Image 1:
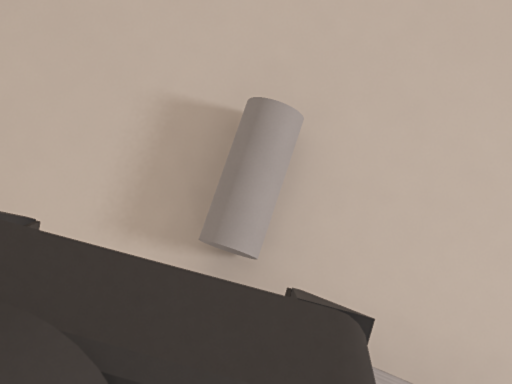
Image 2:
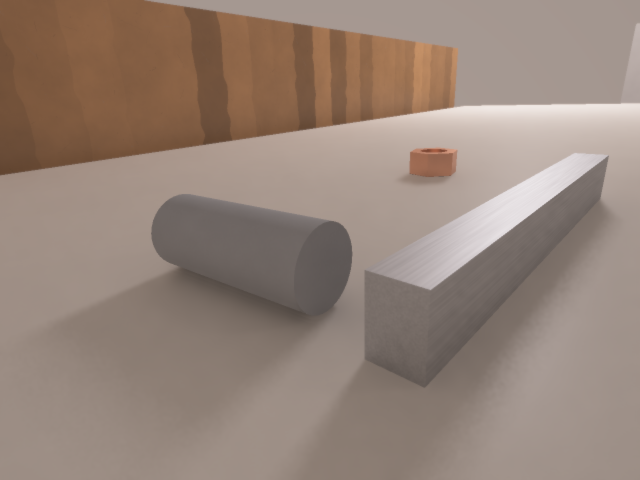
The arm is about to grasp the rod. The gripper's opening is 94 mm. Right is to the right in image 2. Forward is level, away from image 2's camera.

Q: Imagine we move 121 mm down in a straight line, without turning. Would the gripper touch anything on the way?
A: Yes
